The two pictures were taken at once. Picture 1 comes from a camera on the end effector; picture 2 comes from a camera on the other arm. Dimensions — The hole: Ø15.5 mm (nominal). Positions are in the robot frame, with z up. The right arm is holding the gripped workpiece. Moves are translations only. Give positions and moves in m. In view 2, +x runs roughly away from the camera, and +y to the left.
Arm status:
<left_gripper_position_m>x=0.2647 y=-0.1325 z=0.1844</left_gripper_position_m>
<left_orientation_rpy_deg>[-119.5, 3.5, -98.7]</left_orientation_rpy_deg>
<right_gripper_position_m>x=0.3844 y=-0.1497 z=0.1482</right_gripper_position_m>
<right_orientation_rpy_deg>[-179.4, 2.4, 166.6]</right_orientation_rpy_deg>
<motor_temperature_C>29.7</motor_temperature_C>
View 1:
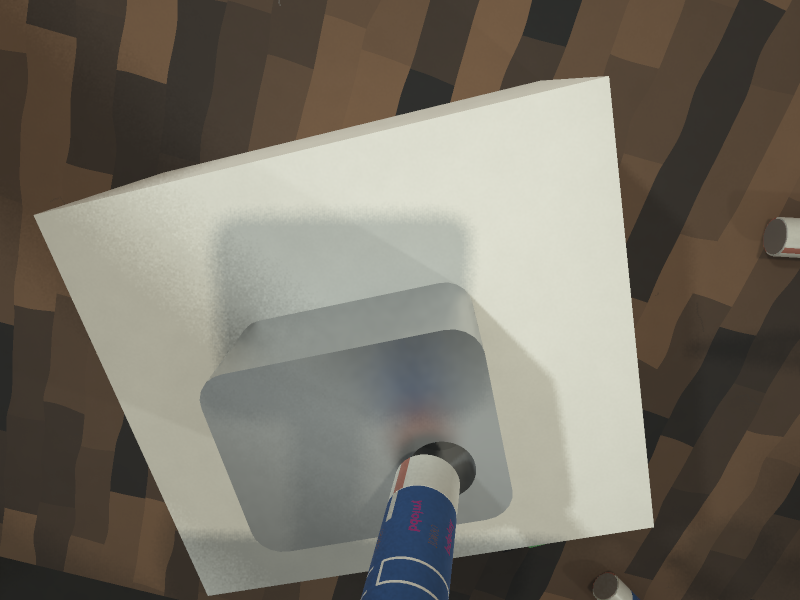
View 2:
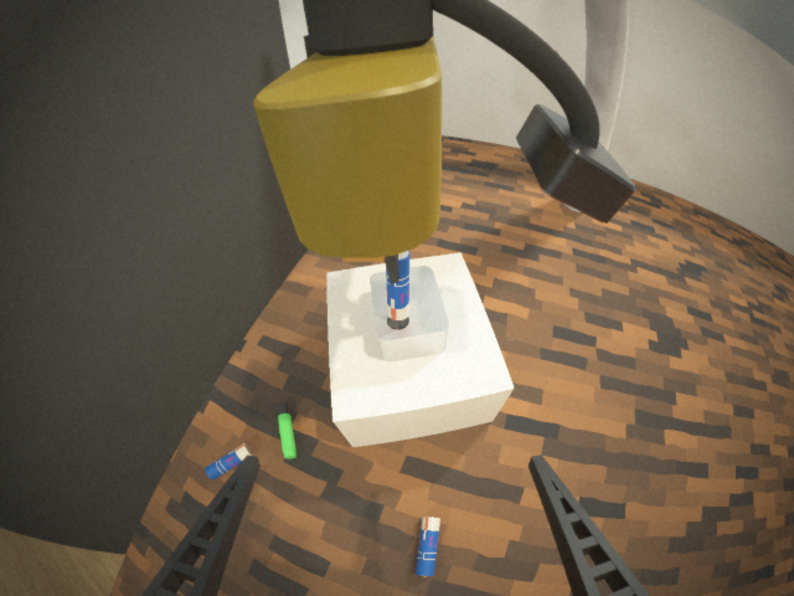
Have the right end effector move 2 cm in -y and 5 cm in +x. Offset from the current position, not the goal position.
x=0.0500 y=-0.0200 z=0.0000
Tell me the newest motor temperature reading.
29.7 C
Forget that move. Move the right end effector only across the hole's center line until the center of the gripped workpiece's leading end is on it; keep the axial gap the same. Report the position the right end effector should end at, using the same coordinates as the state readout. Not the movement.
x=0.3812 y=-0.1489 z=0.1482
